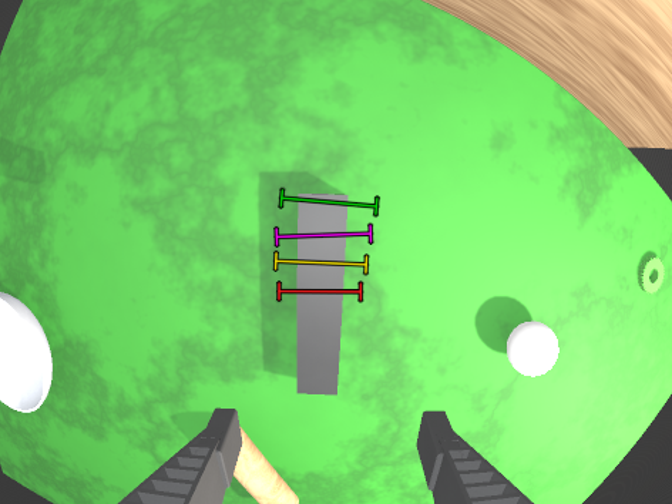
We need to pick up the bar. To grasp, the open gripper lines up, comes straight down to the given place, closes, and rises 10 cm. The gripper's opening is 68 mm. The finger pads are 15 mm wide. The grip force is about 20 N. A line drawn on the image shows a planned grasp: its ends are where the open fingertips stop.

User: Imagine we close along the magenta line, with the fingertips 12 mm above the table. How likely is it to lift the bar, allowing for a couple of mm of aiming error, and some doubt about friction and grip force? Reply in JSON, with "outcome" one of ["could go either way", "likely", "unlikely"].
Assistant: {"outcome": "likely"}
